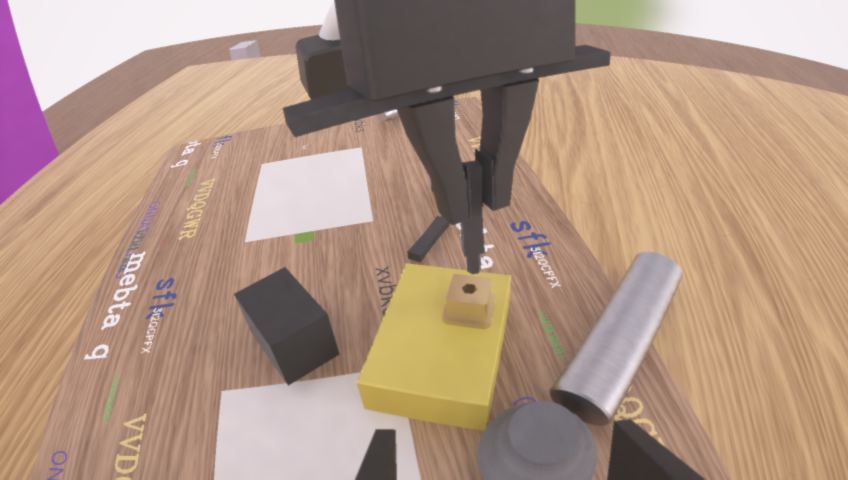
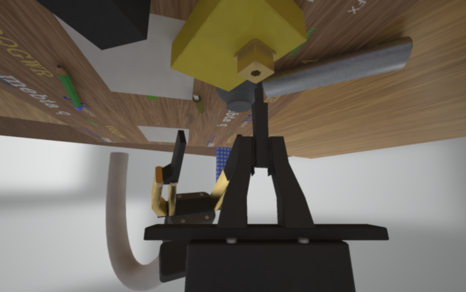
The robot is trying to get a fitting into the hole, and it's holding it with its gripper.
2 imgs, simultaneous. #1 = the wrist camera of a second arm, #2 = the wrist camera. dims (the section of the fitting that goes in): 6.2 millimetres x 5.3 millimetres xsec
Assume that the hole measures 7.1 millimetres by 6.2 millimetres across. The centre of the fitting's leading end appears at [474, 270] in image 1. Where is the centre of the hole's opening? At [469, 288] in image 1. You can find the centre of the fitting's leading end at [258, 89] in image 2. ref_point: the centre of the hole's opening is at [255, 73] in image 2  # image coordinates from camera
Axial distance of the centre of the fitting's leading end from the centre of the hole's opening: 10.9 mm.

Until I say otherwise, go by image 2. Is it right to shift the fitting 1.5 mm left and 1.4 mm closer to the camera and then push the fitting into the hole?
Not yet. Tilt the fitting's rear end 3.7 deg farther from the camera, pivoting on its leading end. Twist it 23.5 deg clockwise, as seen from its rear end. Then make that move, and push it straight in.
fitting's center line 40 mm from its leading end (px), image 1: [469, 188]
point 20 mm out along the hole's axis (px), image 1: [469, 253]
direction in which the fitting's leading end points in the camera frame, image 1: [0.09, 0.81, 0.57]
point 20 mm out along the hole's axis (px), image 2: [256, 102]
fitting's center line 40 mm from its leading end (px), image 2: [261, 150]
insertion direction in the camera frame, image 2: [-0.01, -0.98, 0.21]
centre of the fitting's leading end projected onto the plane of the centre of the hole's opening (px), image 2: [258, 74]
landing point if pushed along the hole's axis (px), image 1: [474, 288]
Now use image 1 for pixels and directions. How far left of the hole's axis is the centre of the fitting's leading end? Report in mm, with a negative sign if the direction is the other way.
-2.0
